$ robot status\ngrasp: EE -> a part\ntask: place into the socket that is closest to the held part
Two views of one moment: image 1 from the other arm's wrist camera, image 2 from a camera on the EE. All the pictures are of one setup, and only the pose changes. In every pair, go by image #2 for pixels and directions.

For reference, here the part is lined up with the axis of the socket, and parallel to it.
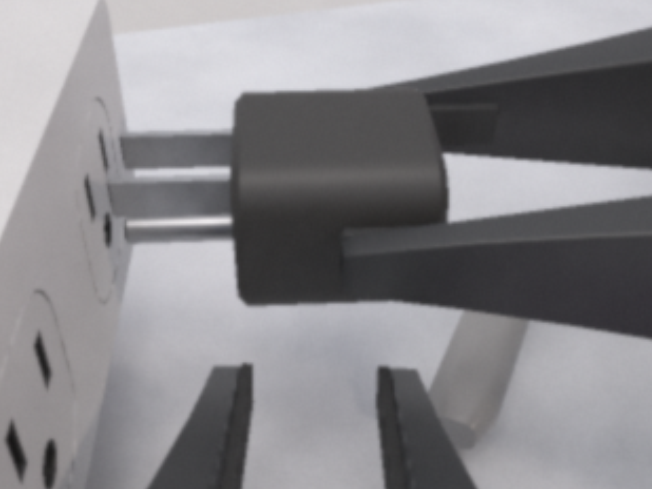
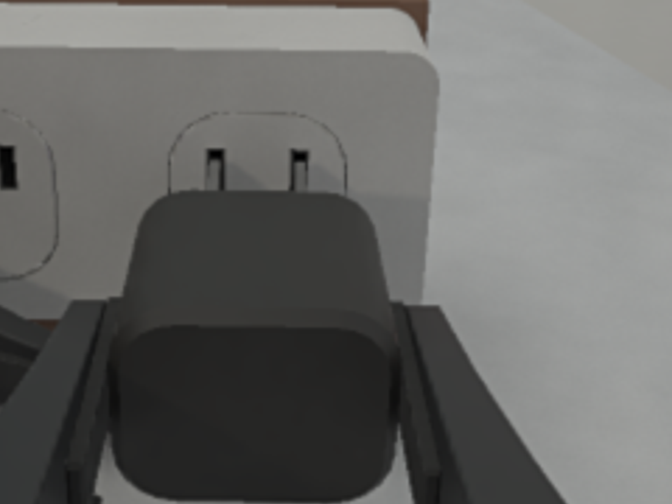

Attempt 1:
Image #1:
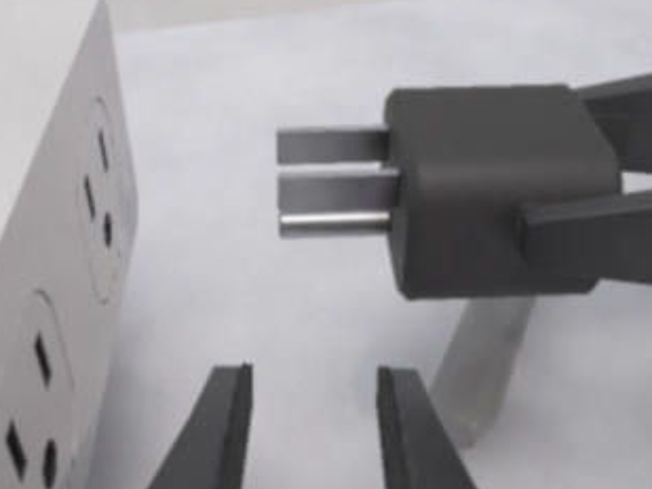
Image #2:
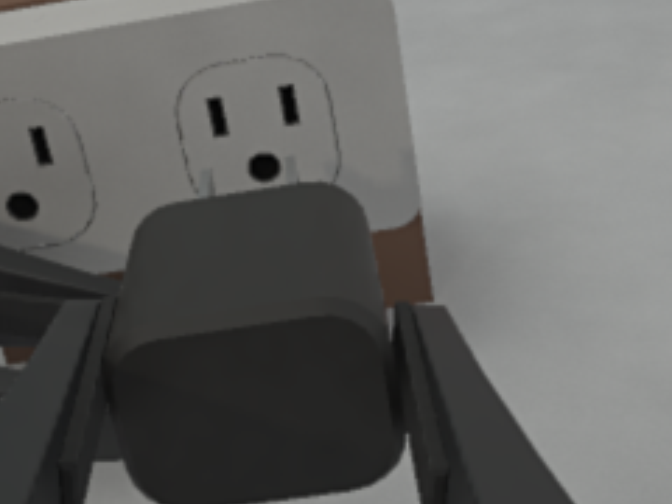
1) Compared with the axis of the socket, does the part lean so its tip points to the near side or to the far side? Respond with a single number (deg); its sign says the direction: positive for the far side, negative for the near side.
0.0
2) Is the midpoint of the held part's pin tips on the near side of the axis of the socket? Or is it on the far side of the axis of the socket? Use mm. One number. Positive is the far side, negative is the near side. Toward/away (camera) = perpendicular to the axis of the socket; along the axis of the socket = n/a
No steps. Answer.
0
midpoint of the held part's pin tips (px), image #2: [257, 210]
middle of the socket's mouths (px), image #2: [258, 137]
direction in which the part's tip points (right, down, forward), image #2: [0.01, -0.36, 0.93]
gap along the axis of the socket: 28 mm

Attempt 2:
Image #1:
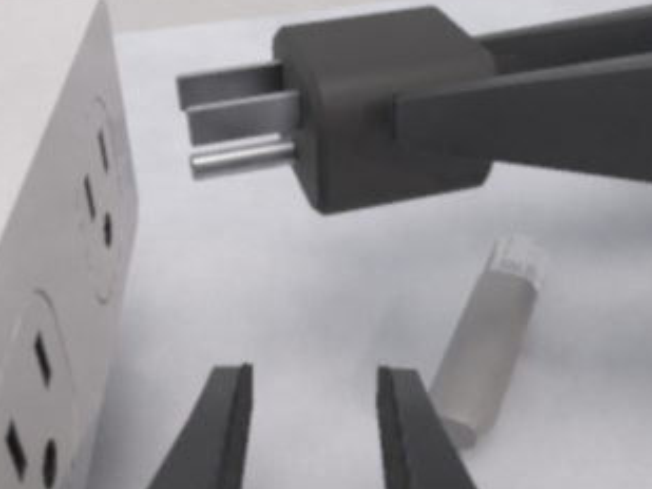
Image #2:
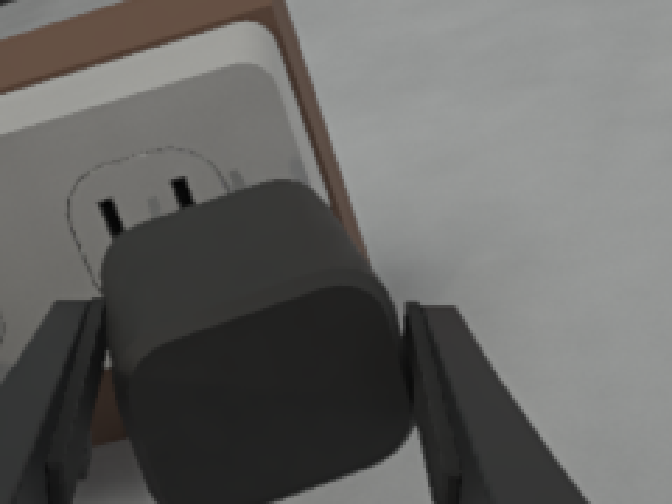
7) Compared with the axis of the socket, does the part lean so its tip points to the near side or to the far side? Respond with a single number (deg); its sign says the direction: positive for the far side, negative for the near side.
6.9
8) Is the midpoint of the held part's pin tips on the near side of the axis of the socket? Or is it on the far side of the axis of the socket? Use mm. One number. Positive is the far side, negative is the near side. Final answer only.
-9
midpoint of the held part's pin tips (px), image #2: [207, 231]
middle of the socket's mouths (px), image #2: [158, 235]
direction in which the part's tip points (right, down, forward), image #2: [-0.18, -0.27, 0.95]
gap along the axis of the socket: 13 mm

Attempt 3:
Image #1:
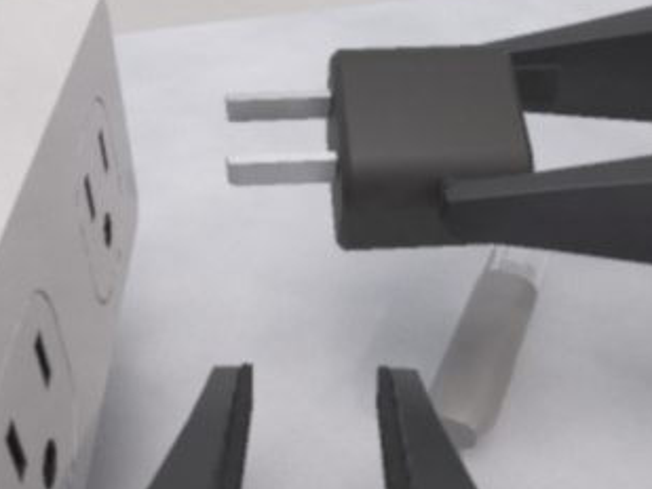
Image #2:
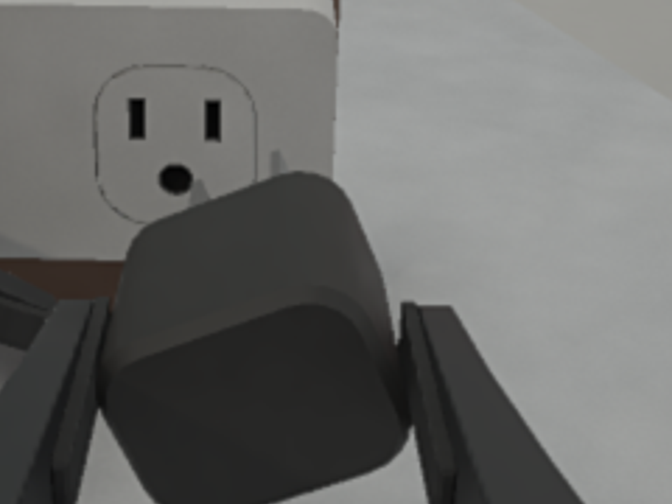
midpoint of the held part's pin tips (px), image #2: [256, 210]
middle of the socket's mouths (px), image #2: [175, 148]
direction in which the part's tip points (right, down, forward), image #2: [0.02, -0.36, 0.93]
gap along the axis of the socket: 19 mm

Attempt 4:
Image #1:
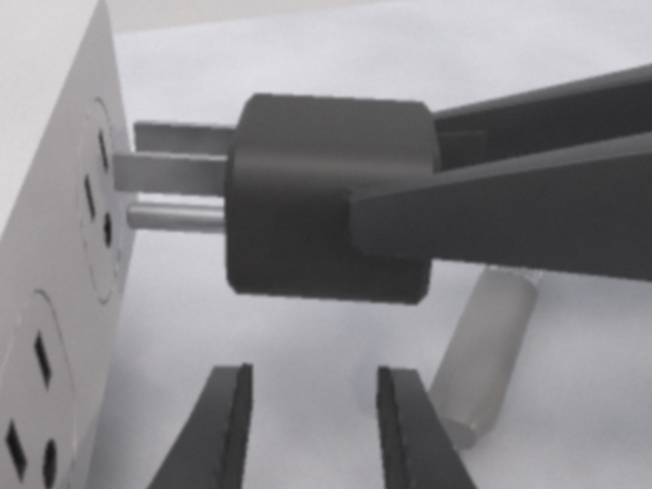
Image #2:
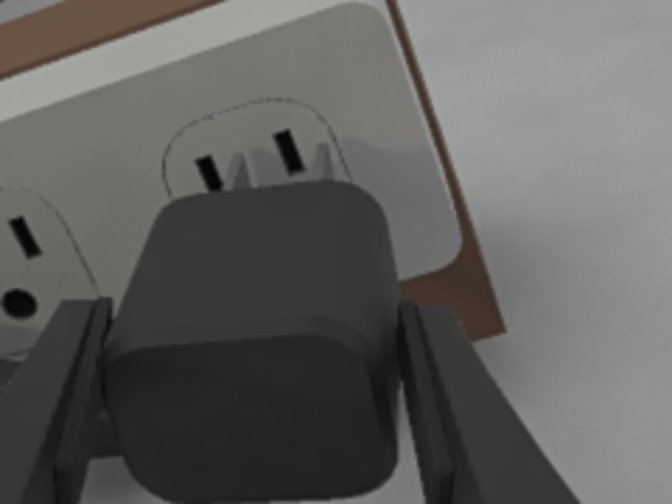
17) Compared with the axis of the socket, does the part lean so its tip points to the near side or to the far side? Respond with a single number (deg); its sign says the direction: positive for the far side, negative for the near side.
-3.9
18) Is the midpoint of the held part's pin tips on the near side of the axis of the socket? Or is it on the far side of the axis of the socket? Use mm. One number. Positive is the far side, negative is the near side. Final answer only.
-2
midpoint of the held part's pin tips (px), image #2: [291, 194]
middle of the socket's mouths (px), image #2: [261, 193]
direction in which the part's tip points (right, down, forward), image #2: [0.14, -0.44, 0.89]
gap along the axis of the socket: 3 mm

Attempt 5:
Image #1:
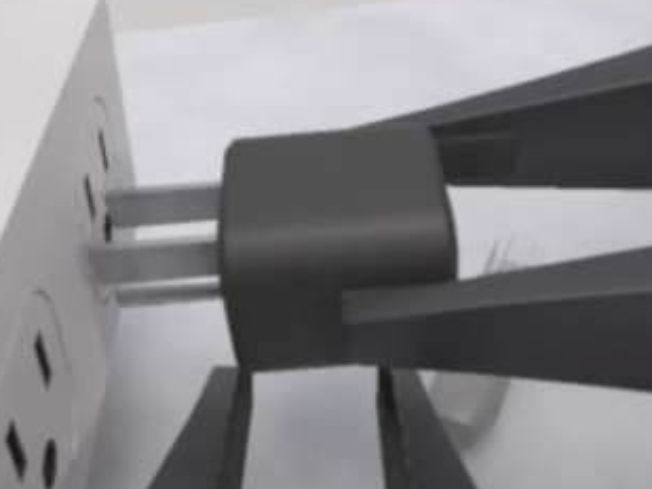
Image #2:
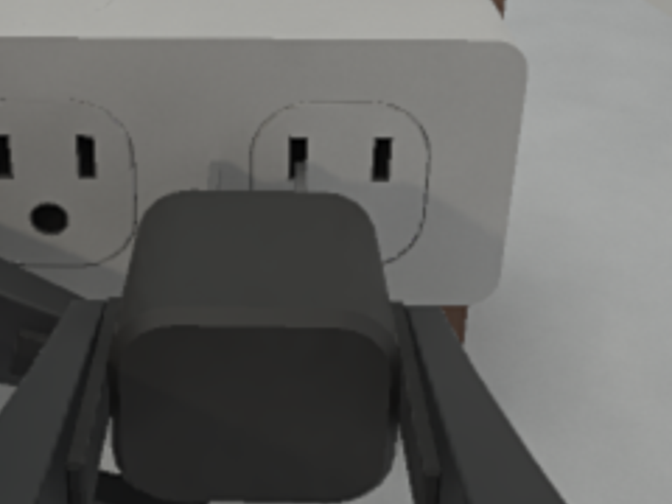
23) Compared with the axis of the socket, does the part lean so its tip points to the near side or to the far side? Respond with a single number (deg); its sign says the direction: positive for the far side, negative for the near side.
4.7
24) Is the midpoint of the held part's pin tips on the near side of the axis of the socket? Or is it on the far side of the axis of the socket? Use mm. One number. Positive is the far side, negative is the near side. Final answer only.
1
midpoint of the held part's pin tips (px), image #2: [256, 210]
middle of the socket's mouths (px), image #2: [338, 188]
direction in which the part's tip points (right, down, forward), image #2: [0.02, -0.36, 0.93]
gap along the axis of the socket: 3 mm
